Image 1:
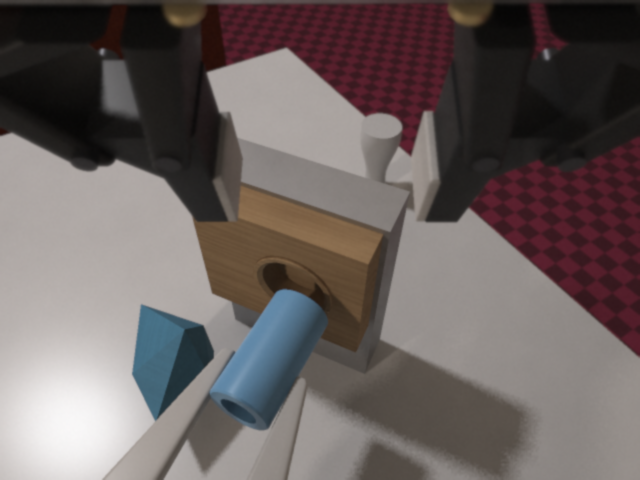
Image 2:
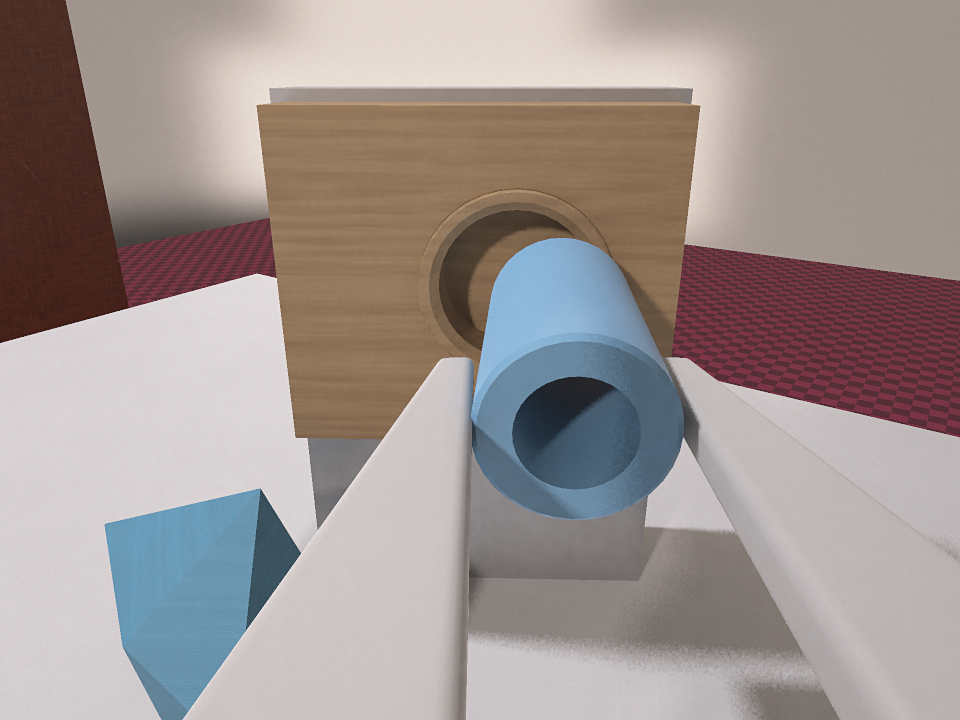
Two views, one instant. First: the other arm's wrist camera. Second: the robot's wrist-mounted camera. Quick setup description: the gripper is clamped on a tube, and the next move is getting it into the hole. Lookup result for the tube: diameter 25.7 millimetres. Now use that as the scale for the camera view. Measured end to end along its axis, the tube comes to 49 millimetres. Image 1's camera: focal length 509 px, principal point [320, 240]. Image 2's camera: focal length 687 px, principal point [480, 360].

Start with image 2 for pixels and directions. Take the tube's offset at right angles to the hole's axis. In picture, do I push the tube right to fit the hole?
No
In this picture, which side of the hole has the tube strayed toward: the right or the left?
It has strayed toward the right.
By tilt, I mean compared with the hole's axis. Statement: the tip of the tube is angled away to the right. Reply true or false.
true
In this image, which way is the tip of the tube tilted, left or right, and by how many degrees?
Right, 2 degrees
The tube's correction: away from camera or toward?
Toward the camera.
